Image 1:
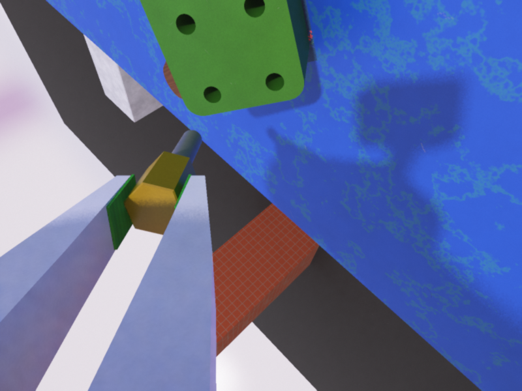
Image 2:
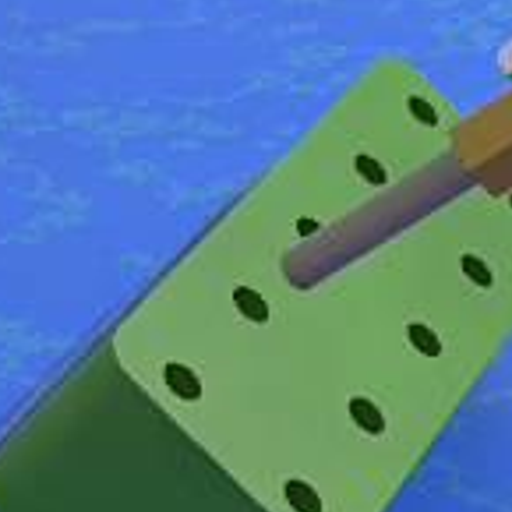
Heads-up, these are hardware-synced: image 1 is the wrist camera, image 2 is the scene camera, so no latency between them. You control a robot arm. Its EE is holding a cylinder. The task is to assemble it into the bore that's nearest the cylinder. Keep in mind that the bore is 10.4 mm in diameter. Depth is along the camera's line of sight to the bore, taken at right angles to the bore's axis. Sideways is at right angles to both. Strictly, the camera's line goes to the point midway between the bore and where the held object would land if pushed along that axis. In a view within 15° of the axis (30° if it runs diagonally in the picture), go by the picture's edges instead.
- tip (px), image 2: (290, 273)
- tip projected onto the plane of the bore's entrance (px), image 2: (176, 384)
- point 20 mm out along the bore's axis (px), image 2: (234, 331)
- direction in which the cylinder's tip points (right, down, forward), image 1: [0.00, -0.42, 0.91]
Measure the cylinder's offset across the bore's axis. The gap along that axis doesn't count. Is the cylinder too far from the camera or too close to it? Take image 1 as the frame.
Too far from the camera, by 2.1 mm.
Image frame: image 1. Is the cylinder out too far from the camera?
Yes
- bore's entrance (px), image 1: (212, 94)
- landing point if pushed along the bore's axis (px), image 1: (212, 98)
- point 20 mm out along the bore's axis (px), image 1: (203, 111)
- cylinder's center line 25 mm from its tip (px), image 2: (386, 214)
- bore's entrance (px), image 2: (182, 381)
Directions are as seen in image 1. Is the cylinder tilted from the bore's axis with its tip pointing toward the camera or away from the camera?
away
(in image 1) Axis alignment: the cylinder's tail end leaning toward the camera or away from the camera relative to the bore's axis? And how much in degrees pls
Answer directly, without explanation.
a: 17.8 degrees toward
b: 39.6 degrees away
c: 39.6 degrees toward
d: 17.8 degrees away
a
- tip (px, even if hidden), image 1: (192, 138)
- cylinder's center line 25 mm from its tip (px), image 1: (183, 155)
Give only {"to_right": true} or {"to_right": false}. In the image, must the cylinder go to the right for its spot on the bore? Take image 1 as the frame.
{"to_right": false}
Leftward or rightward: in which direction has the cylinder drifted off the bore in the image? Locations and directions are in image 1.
Rightward
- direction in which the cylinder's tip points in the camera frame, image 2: [-0.73, 0.52, 0.45]
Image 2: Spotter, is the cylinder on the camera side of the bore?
Yes
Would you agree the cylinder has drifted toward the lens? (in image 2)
Yes
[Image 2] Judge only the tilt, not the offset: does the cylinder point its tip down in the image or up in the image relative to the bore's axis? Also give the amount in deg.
up, 11.3 degrees
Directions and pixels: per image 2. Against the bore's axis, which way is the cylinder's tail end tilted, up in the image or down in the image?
down
